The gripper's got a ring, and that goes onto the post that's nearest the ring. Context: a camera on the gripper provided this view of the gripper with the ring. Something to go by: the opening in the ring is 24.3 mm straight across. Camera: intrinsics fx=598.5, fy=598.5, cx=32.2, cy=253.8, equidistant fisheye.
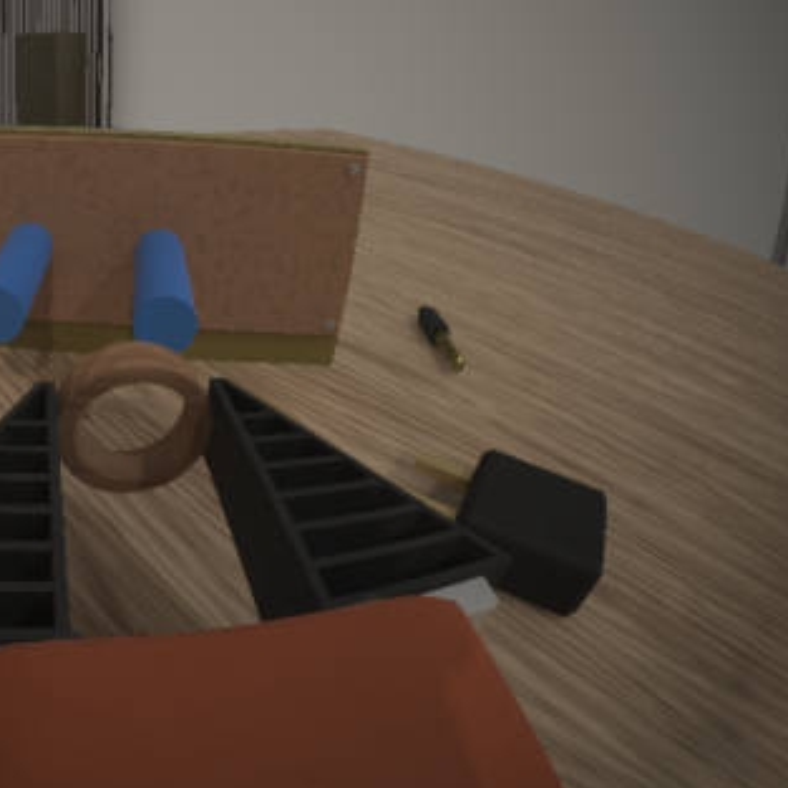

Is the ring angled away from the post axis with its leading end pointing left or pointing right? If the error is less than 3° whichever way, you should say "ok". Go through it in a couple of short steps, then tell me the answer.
Leading end at [128, 406]
10 mm back along its center line: [135, 434]
If it were straight, that would be at [126, 434]
The difference has a component of 8.1 px right
At about 5.03 px/mm, that's 8.1 / 5.03 = 1.6 mm
Its back end leans asin(1.6 / 10) = 9° that way, so its leading end points left
Final answer: Left
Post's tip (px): [165, 326]
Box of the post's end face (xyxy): [133, 296, 197, 354]
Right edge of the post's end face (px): [197, 324]
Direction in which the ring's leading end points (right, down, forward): [0.00, -0.34, 0.94]
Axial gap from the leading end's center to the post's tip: 37.7 mm
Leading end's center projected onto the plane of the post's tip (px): [131, 327]
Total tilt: 9°
